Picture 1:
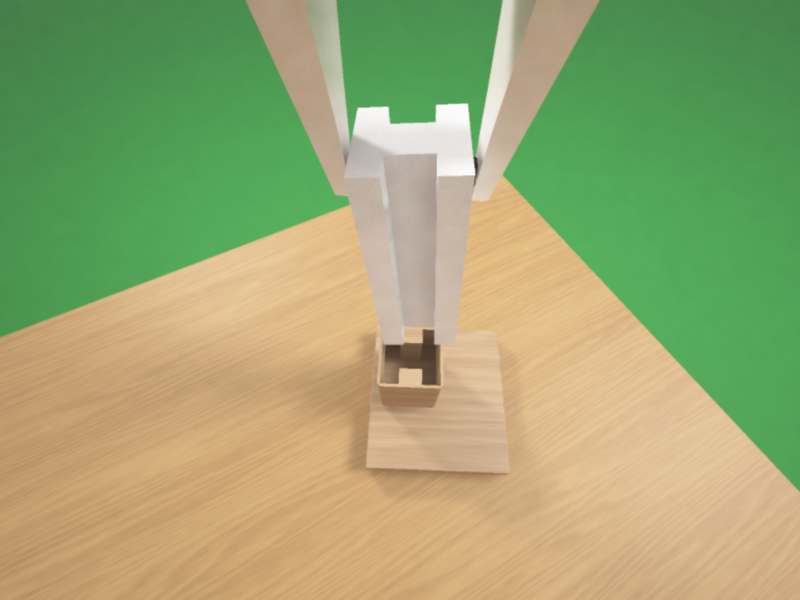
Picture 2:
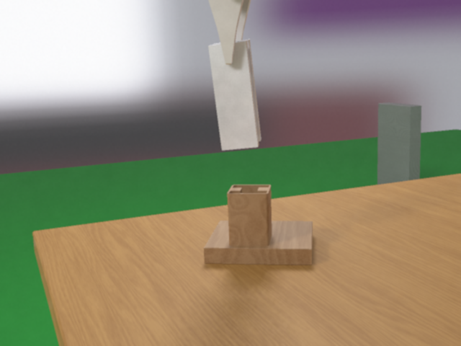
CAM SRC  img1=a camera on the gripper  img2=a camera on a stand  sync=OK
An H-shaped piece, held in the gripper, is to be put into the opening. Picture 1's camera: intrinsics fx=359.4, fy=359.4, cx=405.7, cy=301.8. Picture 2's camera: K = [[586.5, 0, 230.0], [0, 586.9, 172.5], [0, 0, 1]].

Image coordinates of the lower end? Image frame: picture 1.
(419, 314)
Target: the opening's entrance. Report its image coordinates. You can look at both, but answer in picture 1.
(411, 355)
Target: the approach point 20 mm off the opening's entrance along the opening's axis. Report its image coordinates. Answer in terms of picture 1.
(411, 344)
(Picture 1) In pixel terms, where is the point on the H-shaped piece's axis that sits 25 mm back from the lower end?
(418, 287)
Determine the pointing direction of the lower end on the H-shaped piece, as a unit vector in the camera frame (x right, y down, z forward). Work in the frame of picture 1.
[0.06, 0.55, 0.83]
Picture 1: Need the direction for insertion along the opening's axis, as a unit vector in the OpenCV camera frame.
[-0.01, 0.48, 0.88]
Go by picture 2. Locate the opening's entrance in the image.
(249, 189)
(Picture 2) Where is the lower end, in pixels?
(242, 144)
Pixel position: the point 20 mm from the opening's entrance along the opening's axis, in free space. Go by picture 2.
(249, 170)
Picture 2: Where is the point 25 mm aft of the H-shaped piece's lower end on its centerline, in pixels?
(239, 120)
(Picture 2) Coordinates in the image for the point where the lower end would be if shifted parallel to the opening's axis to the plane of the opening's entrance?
(243, 188)
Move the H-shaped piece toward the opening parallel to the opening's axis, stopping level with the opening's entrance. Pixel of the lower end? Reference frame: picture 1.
(416, 345)
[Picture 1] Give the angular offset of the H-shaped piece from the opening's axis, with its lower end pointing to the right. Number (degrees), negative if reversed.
5
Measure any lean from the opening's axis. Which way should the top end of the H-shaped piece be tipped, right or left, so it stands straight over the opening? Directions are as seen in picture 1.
It should be tipped right.
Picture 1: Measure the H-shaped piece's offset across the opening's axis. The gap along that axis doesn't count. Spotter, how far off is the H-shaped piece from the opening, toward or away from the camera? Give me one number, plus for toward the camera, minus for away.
-7.1 mm
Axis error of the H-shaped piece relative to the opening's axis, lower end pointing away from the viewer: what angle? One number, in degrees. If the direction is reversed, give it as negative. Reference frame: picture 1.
-4
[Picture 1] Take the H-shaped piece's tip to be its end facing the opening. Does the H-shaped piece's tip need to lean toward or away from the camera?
It needs to lean away from the camera.
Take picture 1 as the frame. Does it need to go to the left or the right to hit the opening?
left
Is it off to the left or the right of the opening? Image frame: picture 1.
right
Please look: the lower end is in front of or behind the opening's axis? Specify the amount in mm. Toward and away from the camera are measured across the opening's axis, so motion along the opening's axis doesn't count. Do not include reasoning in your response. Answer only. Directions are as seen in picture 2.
4.1 mm behind
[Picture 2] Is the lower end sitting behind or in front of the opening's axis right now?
Behind
